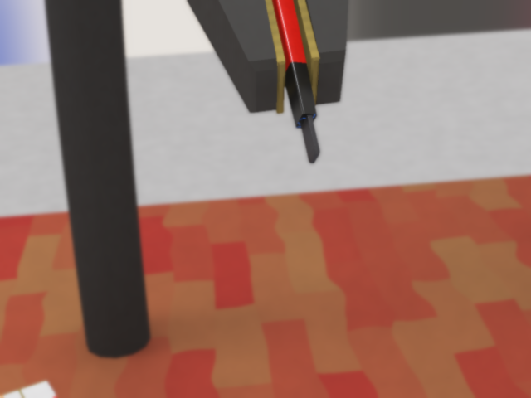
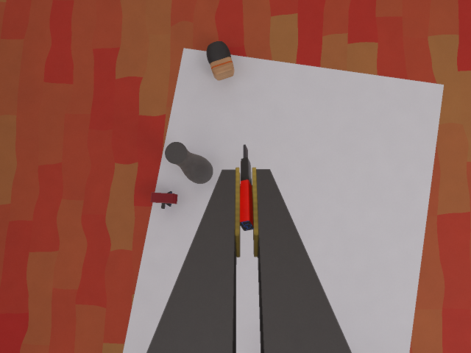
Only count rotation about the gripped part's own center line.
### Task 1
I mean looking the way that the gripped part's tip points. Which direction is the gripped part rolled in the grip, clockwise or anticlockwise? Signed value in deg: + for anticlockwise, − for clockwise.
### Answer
18
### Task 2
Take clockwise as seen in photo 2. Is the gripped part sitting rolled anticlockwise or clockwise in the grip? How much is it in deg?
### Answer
Anticlockwise, 18 degrees
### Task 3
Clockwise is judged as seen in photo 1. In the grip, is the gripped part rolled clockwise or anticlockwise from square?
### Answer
Clockwise
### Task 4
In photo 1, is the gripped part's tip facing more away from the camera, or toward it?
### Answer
Toward
